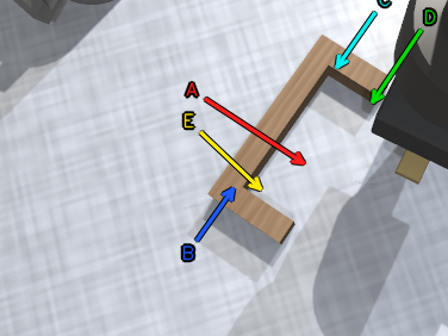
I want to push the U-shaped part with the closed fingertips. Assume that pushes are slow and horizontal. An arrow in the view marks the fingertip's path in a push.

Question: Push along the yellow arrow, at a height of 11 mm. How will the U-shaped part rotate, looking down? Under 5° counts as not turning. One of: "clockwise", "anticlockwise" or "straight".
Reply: anticlockwise
